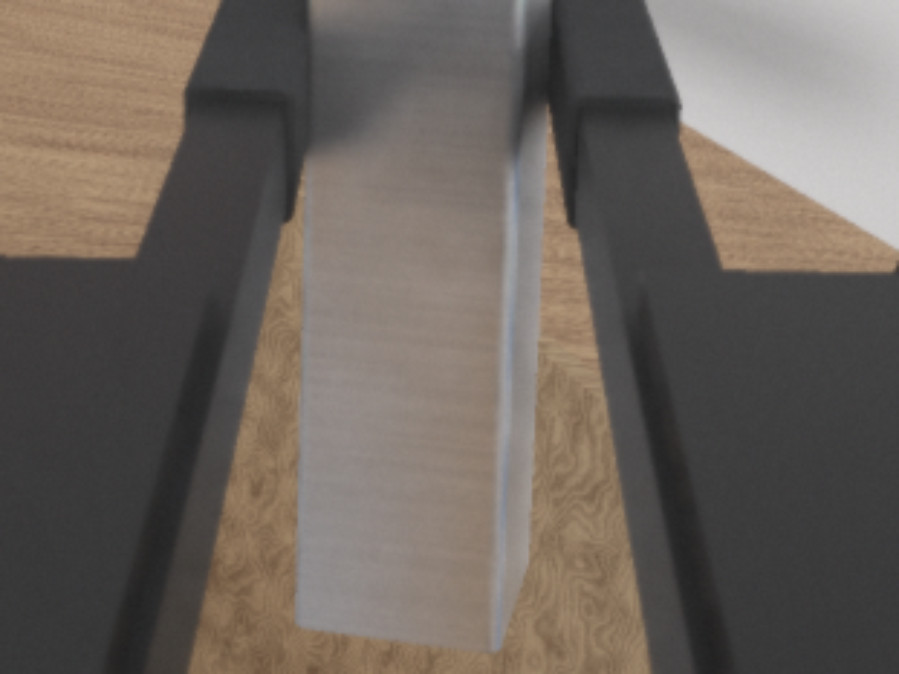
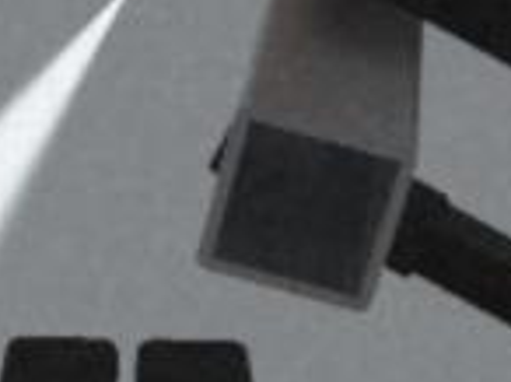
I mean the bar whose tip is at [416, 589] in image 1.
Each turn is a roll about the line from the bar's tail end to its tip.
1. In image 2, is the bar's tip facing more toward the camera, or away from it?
toward
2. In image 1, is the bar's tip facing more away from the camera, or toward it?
away
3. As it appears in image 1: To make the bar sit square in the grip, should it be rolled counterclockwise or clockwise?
counterclockwise
